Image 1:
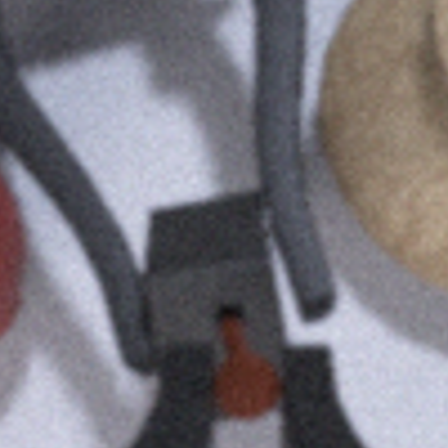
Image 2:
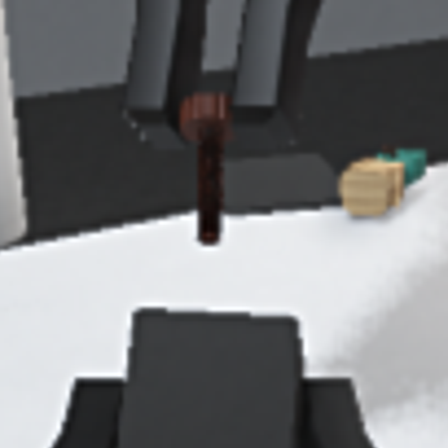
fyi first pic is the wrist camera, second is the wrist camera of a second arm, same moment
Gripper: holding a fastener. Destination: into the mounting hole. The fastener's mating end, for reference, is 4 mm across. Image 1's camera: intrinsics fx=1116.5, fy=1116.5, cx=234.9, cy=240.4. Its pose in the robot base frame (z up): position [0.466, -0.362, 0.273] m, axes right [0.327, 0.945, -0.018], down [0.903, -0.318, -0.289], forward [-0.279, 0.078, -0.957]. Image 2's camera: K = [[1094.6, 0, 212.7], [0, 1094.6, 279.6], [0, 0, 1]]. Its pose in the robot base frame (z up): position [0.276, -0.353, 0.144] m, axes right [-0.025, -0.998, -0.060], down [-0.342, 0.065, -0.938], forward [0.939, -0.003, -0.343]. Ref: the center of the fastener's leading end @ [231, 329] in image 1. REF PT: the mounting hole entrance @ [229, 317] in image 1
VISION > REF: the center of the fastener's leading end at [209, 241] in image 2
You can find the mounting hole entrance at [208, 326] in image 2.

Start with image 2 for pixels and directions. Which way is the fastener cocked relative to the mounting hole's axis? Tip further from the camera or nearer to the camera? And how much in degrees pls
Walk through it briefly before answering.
Tip at [209, 241]
20 mm back along its center line: [211, 118]
If it were straight, that would be at [220, 117]
The difference has a component of 1.5 px further from the camera
At about 2.83 px/mm, that's 1.5 / 2.83 = 0.5 mm
Its back end leans asin(0.5 / 20) = 1° that way, so its tip points nearer to the camera
Final answer: Nearer, 1 deg

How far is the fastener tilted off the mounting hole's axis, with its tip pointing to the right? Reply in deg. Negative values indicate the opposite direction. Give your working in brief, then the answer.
Tip at [209, 241]
20 mm back along its center line: [211, 118]
If it were straight, that would be at [220, 117]
The difference has a component of 9.4 px to the left
At about 6.58 px/mm, that's 9.4 / 6.58 = 1.4 mm
Its back end leans asin(1.4 / 20) = 4° that way, so its tip points to the right
Final answer: 4

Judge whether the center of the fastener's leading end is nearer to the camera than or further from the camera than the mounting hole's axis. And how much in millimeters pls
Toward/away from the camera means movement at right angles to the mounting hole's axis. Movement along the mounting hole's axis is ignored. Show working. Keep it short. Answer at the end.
Image 2: tip at [209, 241], mounting hole at [208, 326]
Image 1: tip at [231, 329], mounting hole at [229, 317]
Let g be the gap along the axis, d the offset away from image 2's camera, and s the offset to the right in image 2
s ≈ -1.0 mm
In image 2 it looks 12.3 mm out along the axis: 0.97 g - 0.25 d = 12.3
In image 1 it looks 2.0 mm out along the axis: 0.42 g + 0.88 d + 0.22 s = 2.0
Solving: g = 11.9 mm, d = -3.1 mm
Final answer: Nearer, 3.1 mm
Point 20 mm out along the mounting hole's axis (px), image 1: [234, 370]
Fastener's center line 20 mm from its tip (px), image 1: [247, 388]
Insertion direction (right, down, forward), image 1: [-0.04, -0.35, 0.93]
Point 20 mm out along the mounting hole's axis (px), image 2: [220, 198]
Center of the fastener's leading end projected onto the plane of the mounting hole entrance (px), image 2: [202, 320]
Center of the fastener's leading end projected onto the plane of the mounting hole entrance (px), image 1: [229, 300]
